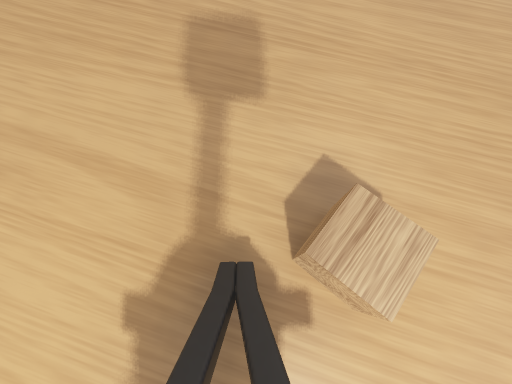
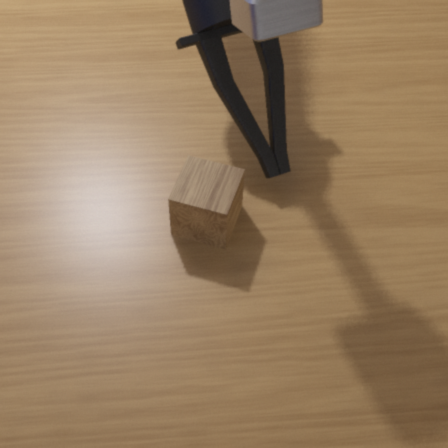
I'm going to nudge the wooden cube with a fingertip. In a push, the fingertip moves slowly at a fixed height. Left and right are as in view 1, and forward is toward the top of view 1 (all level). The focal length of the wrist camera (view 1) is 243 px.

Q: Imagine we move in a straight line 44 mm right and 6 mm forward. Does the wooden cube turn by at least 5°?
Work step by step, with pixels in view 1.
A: The push goes from [236, 268] to [322, 257].
In view 1, it goes mostly right.
The center of mass is at [354, 251]. Projected to the push's height, it's at [350, 252].
The push's line passes through the center of mass.
Pushing right, through the center of mass, slides it with almost no turn.
Answer: No.
